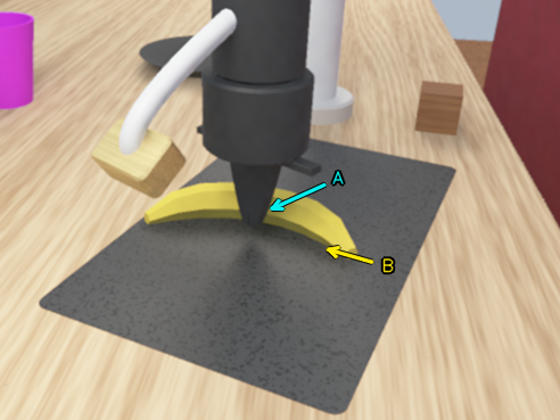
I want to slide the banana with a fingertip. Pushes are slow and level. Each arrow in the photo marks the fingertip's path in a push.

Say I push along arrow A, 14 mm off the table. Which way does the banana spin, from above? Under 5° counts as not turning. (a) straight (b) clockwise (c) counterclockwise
b
